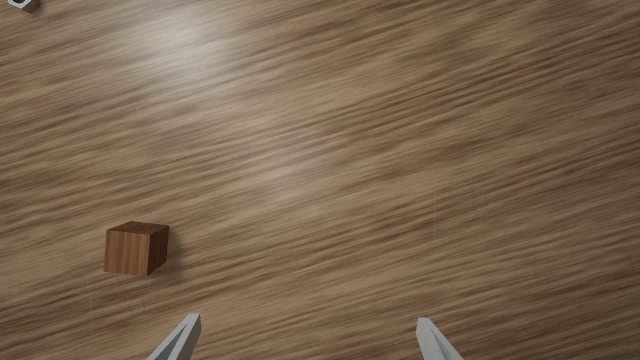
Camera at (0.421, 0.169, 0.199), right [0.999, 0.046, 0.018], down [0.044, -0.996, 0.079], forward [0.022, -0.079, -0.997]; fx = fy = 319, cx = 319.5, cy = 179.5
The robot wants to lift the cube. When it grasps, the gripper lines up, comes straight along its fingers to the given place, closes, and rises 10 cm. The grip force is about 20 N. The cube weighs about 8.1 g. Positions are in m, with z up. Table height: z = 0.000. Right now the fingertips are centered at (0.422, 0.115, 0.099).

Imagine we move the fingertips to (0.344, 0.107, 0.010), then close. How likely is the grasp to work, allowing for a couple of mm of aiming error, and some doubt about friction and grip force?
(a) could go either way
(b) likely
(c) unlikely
a

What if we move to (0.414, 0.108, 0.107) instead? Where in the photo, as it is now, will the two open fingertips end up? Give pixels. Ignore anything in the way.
(164, 354) and (396, 358)

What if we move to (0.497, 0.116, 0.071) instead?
(407, 290) and (573, 293)

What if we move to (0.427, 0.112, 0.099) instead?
(214, 329) and (429, 333)

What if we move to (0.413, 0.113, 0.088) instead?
(186, 310) and (382, 313)

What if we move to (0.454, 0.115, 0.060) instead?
(304, 278) and (459, 281)

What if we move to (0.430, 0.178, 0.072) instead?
(247, 131) and (423, 137)

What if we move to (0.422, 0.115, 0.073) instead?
(224, 287) and (396, 291)

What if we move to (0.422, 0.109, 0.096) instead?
(204, 333) and (412, 337)
